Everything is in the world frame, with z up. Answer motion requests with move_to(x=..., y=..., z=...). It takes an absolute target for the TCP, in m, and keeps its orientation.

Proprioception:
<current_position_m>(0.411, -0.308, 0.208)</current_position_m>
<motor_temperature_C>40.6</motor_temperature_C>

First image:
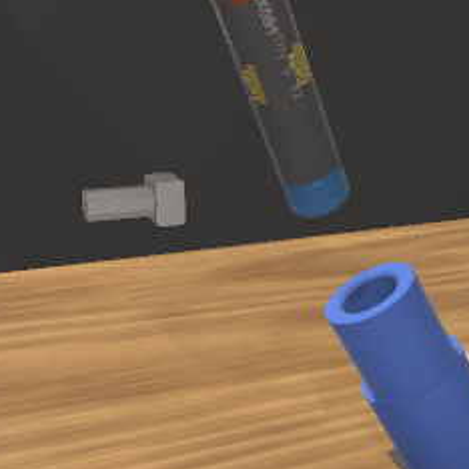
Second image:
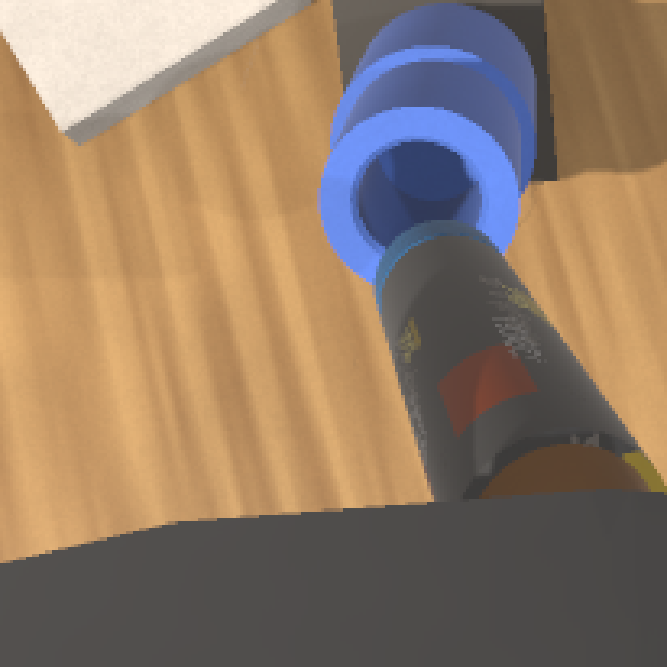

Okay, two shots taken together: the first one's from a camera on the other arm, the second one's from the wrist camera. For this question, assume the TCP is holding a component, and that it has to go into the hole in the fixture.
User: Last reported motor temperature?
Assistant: 40.6 C
